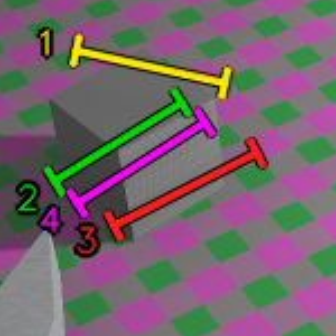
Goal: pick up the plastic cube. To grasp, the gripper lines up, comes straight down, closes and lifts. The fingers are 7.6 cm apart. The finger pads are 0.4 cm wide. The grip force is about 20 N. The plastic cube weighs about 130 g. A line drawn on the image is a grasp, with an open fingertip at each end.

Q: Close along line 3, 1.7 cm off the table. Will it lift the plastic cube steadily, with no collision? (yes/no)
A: no
